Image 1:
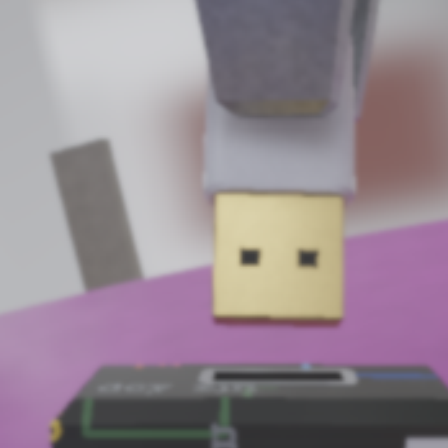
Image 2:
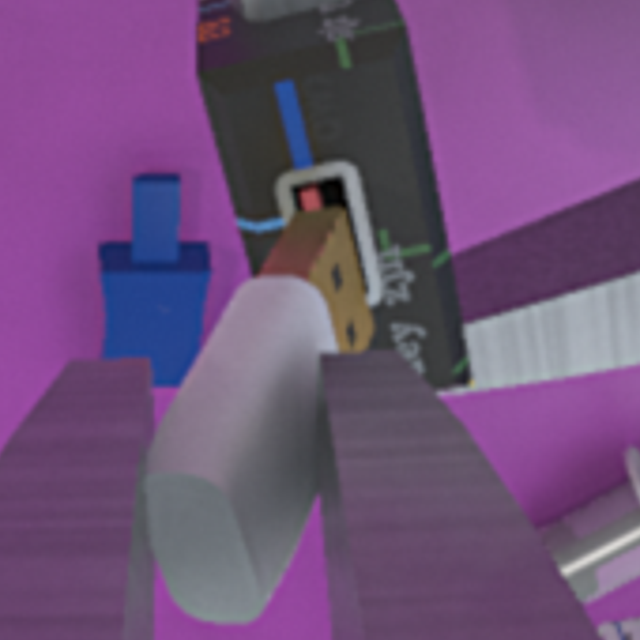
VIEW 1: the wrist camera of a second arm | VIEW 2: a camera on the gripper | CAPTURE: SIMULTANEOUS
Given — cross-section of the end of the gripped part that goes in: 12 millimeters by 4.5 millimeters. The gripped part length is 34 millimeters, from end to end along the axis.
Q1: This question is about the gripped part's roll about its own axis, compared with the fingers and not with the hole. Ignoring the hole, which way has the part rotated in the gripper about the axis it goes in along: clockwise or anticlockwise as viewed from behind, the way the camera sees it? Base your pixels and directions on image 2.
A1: anticlockwise
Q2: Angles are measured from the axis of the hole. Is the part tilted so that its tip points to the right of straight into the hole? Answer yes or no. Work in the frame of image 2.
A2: yes
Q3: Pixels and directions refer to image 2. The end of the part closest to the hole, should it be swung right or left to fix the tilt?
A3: It should be swung left.
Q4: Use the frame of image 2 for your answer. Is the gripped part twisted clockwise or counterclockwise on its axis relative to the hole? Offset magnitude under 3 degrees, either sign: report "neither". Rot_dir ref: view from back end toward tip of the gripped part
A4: neither
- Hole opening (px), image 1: (278, 376)
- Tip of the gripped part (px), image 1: (277, 322)
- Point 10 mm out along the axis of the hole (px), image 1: (278, 270)
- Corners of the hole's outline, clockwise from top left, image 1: (214, 371), (340, 371), (345, 382), (211, 381)
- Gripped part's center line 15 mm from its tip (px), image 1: (279, 171)
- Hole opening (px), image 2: (330, 241)
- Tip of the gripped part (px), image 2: (335, 270)
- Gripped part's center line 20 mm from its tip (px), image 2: (265, 415)
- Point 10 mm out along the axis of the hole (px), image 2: (340, 299)
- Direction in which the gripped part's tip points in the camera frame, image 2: [0.32, -0.56, 0.77]
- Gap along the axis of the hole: 5.1 mm
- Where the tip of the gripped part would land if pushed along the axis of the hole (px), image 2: (330, 242)
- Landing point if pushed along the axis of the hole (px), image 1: (277, 376)
